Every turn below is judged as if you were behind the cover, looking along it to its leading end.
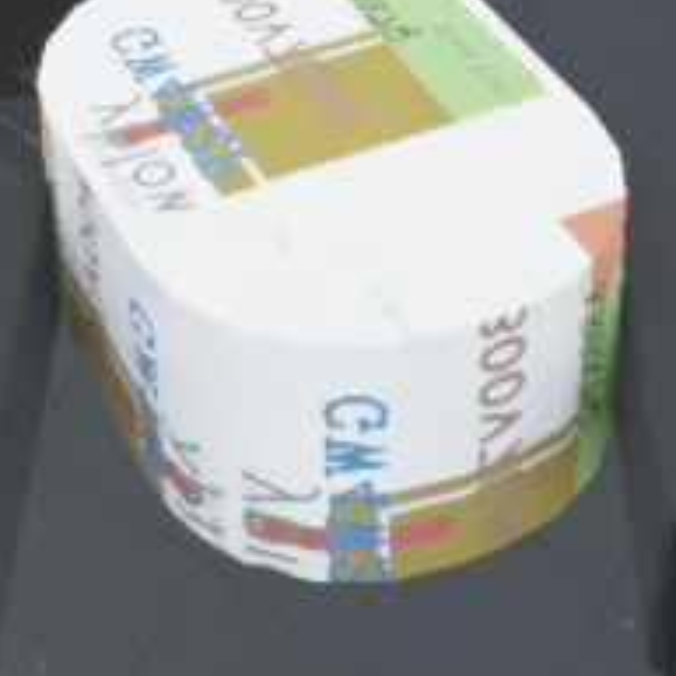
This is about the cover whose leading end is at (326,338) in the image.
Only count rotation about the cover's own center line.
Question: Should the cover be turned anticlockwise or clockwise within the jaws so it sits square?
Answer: Clockwise

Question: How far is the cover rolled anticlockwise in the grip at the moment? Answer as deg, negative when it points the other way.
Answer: 26
